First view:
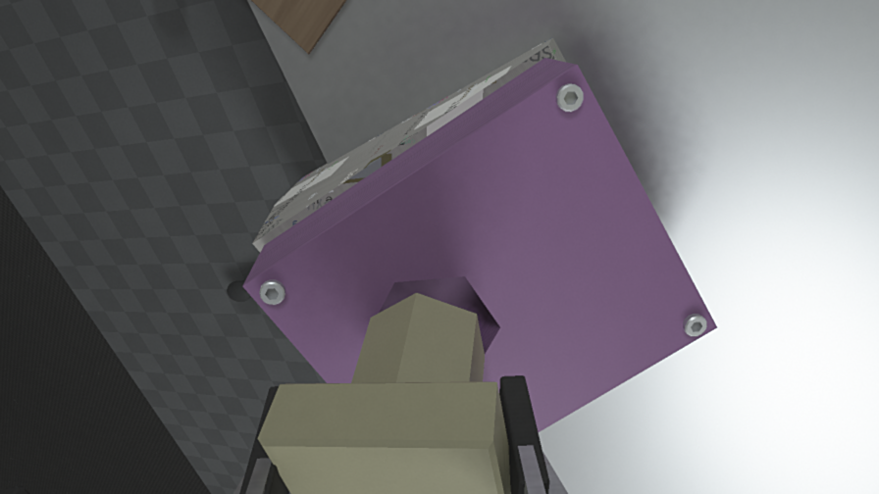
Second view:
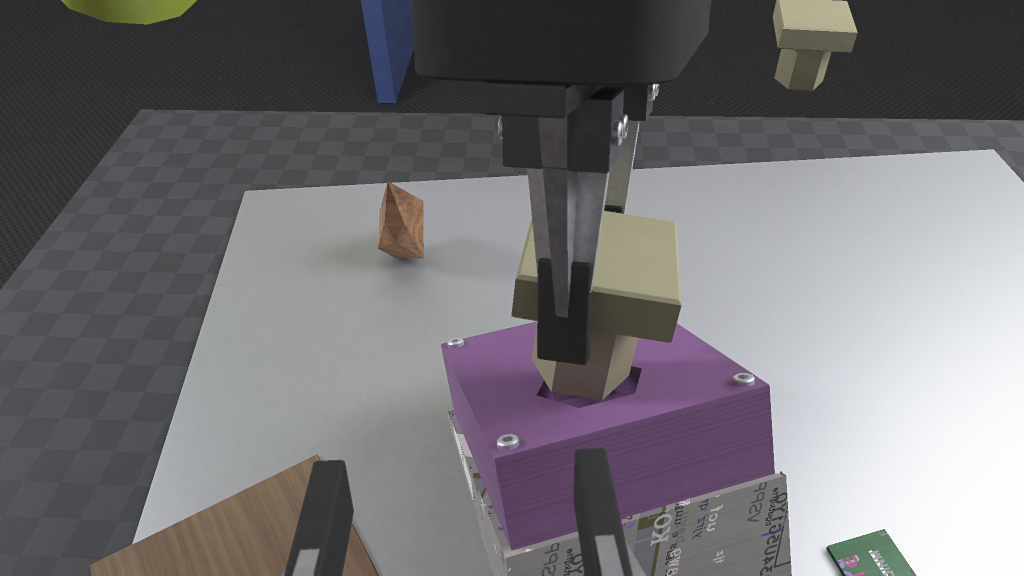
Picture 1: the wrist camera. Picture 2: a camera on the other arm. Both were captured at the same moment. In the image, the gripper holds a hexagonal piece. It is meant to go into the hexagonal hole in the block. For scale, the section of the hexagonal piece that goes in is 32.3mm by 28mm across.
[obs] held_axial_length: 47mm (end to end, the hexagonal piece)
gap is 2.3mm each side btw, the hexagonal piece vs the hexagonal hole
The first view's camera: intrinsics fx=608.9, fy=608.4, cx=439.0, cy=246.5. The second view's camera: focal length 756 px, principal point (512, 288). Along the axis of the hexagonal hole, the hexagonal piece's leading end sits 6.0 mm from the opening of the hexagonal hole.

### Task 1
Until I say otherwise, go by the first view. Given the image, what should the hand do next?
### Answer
Swing the hexagonal piece's tail end 15° right and 17° to the near side, pivoting on its leading end. Turn it 23° counterclockwise, as seen from its tail end. Shift the hexagonal piece 2.4 mm to the far side. Then slide it straight in.

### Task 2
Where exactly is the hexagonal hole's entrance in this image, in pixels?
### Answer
(433, 333)

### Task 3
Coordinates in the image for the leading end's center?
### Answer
(428, 337)

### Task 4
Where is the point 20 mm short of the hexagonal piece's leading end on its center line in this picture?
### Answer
(416, 399)

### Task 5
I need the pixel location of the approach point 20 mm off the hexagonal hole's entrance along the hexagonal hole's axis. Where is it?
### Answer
(439, 372)

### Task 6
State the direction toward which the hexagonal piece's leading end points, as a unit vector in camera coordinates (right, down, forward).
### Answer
[0.13, -0.63, 0.77]

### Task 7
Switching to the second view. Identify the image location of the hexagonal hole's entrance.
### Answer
(589, 381)

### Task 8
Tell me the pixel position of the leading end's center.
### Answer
(580, 367)

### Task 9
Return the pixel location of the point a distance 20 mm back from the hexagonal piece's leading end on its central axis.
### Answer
(589, 319)

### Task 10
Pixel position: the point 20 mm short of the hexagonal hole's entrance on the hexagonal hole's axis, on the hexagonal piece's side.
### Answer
(582, 325)

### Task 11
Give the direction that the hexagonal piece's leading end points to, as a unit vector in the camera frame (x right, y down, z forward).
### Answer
[-0.09, 0.82, 0.57]

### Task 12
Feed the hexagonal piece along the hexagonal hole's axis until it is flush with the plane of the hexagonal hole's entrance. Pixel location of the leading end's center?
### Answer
(582, 384)

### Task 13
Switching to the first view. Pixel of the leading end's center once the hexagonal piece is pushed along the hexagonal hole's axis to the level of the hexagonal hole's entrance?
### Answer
(426, 326)
